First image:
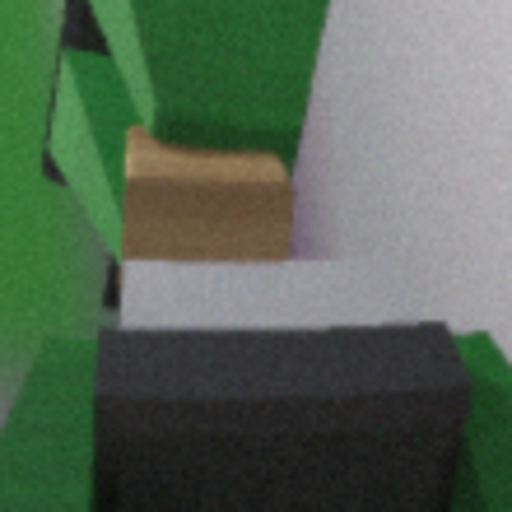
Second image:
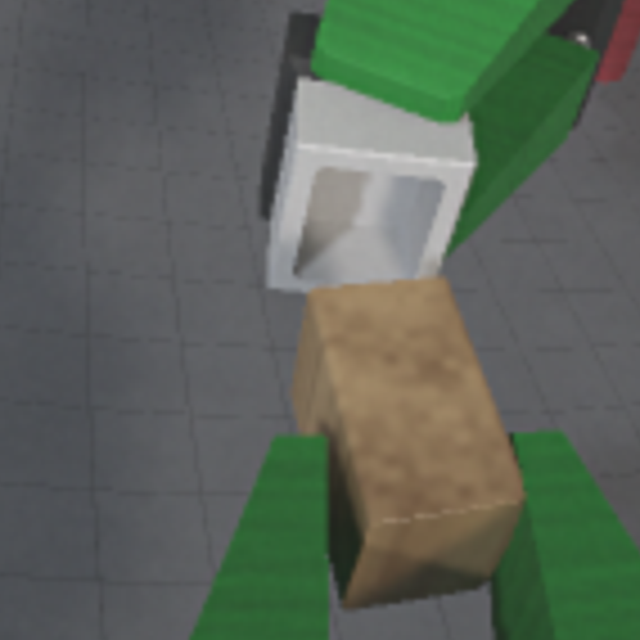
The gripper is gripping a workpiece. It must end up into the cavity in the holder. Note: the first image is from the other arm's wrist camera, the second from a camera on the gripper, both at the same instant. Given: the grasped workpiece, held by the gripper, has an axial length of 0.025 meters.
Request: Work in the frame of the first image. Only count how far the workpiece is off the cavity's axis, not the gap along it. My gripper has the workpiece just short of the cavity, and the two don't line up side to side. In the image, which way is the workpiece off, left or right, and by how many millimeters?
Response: Left, 4 mm

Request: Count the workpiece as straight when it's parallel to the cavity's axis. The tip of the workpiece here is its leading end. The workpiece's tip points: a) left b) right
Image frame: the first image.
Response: b

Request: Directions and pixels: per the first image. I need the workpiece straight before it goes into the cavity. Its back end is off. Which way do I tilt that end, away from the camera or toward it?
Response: Toward the camera.

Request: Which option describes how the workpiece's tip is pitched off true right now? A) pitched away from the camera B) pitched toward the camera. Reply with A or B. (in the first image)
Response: B

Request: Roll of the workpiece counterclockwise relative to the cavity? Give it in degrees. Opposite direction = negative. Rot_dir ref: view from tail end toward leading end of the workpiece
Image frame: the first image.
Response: 2

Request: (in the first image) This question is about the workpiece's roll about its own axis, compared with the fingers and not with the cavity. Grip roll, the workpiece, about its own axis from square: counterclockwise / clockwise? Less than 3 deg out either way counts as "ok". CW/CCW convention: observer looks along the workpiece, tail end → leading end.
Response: Clockwise

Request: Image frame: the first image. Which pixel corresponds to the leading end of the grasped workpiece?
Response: (206, 239)

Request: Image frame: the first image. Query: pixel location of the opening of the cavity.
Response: (255, 346)

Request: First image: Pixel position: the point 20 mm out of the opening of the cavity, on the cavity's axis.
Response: (241, 241)

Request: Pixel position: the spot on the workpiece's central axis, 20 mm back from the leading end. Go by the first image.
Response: (197, 188)

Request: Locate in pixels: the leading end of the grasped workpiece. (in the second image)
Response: (366, 339)

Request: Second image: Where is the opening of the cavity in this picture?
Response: (366, 232)

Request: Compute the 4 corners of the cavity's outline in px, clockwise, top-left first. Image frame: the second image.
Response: (316, 165), (448, 180), (411, 291), (291, 279)

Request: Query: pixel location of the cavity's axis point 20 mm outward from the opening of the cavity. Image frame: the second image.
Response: (372, 376)

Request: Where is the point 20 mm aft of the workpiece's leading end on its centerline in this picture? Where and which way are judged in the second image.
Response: (419, 515)

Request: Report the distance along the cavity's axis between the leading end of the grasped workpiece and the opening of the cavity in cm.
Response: 1.8 cm

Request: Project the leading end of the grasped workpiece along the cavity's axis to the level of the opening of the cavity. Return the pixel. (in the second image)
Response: (361, 208)

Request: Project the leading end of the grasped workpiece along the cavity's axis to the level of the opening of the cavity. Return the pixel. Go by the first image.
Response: (214, 335)

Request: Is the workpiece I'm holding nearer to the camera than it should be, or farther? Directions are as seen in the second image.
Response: It's nearer than it should be.
